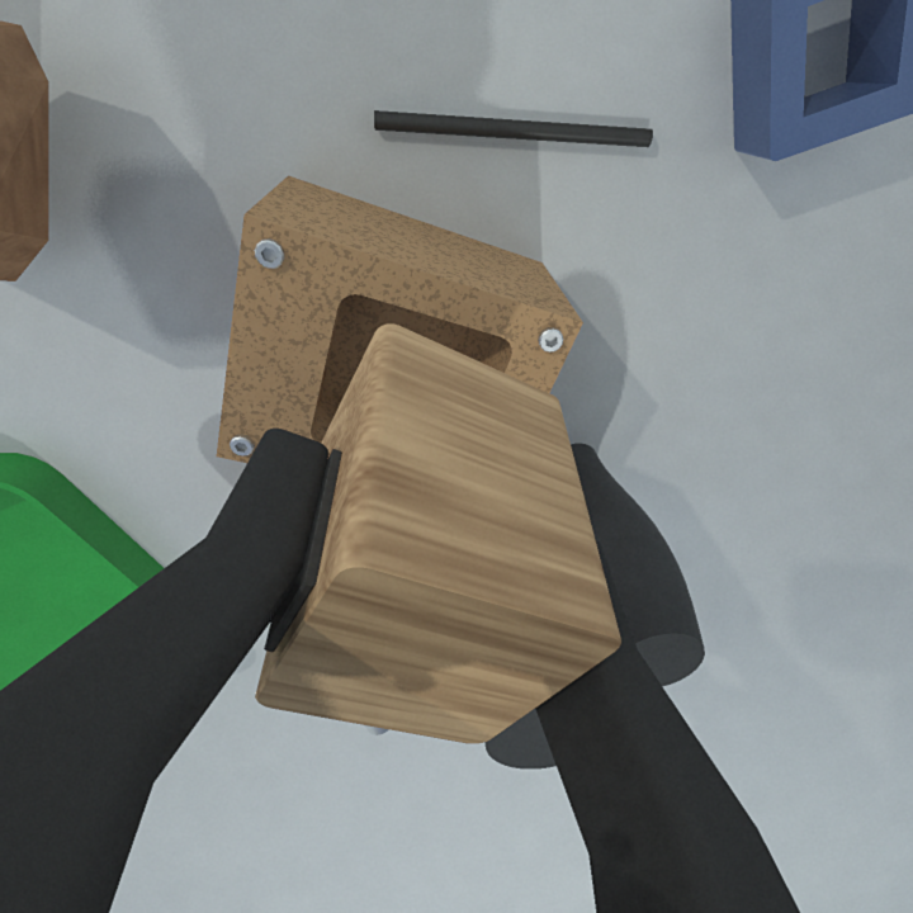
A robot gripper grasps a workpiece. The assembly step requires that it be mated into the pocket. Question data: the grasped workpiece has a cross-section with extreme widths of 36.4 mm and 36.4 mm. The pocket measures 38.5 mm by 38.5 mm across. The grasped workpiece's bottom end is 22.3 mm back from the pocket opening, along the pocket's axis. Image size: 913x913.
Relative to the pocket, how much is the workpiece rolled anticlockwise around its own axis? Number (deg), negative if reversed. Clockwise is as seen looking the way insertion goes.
-9
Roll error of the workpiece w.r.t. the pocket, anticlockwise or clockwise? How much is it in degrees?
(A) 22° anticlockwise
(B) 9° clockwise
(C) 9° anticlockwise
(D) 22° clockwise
B
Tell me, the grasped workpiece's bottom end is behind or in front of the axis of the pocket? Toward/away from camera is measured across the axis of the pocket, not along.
in front
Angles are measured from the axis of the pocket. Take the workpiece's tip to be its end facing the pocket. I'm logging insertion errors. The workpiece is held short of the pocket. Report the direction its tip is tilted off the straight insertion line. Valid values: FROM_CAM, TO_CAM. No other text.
TO_CAM
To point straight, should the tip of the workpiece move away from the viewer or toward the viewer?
away
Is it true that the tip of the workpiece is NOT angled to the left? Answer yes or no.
yes
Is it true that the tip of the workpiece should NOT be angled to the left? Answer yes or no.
no
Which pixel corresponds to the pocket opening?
(408, 394)
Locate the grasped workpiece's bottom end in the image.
(433, 432)
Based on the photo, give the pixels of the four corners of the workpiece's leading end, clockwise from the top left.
(382, 316), (566, 400), (470, 517), (311, 463)
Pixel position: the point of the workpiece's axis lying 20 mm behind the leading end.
(431, 510)
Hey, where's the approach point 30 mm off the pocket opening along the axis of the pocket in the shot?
(407, 473)
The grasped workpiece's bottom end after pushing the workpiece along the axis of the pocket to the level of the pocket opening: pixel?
(429, 379)
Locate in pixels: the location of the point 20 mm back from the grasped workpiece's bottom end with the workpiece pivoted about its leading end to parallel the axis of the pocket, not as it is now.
(437, 499)
